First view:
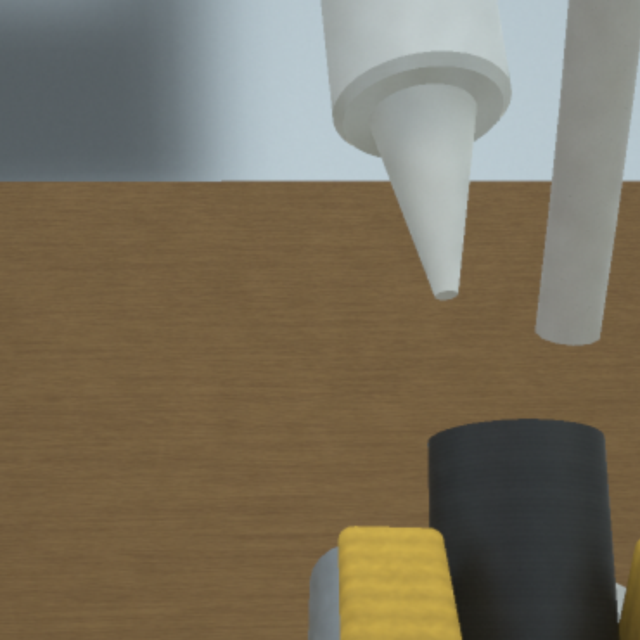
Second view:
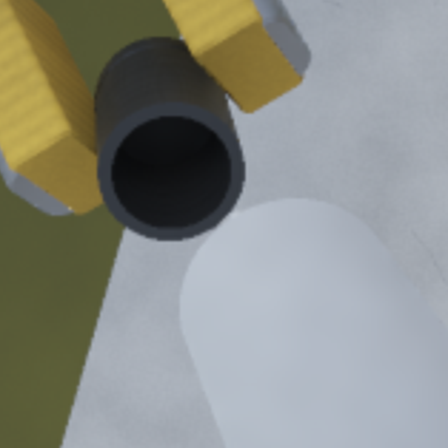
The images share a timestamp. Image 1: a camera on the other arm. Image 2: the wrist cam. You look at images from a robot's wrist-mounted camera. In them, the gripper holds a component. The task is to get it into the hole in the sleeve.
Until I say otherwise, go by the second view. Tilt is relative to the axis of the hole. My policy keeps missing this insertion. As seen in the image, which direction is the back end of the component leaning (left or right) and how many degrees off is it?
Right, 5 degrees
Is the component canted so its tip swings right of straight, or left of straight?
Left
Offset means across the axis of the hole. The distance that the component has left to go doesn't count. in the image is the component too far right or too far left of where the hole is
too far right
